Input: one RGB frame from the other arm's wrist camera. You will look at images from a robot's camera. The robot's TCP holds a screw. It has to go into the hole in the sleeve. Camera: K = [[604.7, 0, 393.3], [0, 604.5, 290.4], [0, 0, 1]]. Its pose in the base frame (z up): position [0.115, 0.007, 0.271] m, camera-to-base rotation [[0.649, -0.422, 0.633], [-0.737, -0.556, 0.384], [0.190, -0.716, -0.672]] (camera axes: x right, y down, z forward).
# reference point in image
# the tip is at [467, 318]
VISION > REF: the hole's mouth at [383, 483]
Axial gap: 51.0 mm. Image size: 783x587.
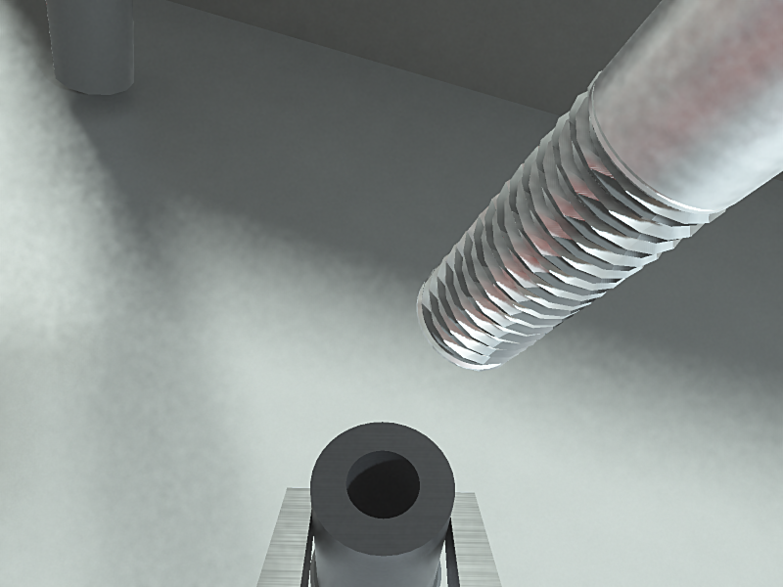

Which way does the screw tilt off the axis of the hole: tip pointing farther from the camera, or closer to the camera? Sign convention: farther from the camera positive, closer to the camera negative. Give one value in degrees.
15.9
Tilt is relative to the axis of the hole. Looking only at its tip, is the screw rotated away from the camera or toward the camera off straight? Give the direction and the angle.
Away from the camera, 15.9°
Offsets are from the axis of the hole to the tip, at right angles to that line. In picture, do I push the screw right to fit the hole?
No
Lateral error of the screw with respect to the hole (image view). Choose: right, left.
Right
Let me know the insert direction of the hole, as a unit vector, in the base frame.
[0.09, -0.10, -0.99]
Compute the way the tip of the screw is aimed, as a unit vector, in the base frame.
[0.12, 0.33, -0.94]
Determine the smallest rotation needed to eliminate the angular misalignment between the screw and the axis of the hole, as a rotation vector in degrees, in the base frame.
[-25, 2, -3]
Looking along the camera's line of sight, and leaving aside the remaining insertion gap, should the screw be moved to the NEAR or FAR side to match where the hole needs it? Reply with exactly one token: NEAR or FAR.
FAR
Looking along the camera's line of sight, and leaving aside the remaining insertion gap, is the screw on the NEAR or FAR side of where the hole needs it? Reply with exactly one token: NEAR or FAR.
NEAR
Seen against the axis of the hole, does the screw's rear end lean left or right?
Right
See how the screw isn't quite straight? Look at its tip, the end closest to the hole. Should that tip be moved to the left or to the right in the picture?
Right
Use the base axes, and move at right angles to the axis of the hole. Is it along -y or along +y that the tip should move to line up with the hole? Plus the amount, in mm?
+y, 11 mm
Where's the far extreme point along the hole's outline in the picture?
[388, 451]
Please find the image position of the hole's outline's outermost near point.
[377, 518]
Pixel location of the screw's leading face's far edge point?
[476, 273]
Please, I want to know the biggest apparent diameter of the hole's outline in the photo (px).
74 px
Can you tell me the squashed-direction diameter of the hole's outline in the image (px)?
67 px
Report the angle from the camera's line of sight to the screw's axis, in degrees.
36.5 deg
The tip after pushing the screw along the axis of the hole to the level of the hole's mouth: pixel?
[423, 537]
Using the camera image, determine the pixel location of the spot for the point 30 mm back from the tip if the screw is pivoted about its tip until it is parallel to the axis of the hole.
[527, 15]
